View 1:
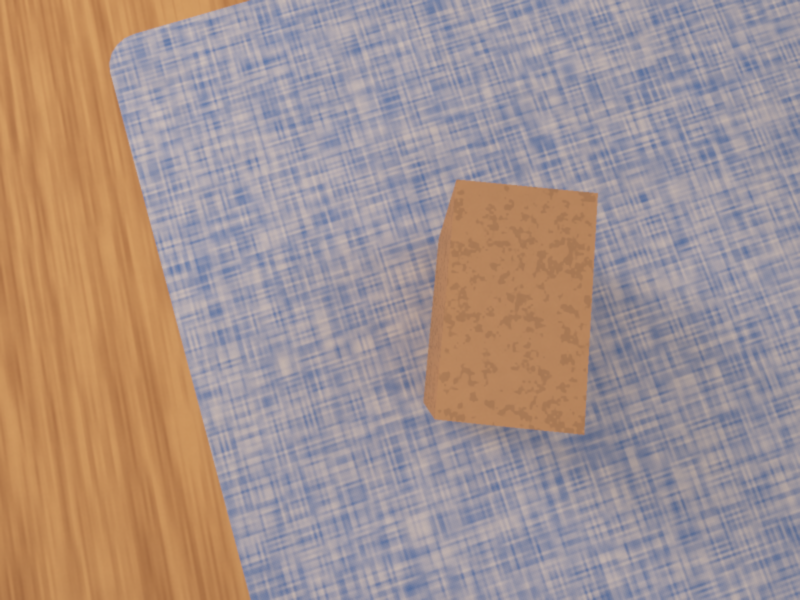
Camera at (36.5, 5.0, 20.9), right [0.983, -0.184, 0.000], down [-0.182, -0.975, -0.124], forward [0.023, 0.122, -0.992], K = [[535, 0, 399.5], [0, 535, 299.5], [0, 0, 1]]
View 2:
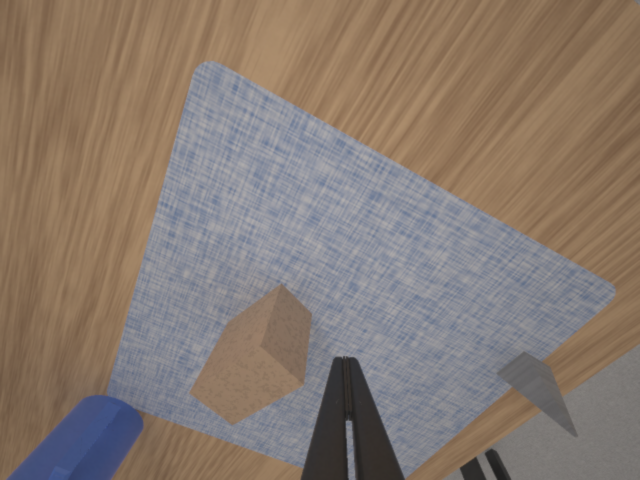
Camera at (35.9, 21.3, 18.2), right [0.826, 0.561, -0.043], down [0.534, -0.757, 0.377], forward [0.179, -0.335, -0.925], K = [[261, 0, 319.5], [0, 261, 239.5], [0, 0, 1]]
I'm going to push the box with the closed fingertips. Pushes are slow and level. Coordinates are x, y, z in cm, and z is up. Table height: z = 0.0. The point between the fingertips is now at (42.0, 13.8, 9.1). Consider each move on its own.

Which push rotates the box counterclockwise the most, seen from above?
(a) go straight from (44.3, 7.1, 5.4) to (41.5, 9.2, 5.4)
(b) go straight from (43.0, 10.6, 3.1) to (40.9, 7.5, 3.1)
(a)

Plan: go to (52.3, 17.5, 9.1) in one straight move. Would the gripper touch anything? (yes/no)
no

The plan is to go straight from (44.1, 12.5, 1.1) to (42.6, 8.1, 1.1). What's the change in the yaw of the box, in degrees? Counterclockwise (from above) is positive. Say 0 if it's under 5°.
-14

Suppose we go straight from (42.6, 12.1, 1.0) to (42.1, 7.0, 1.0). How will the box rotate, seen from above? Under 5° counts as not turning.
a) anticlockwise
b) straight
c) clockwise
c

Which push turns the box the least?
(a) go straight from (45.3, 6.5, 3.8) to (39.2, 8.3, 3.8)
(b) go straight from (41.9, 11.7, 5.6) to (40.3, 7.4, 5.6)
(b)
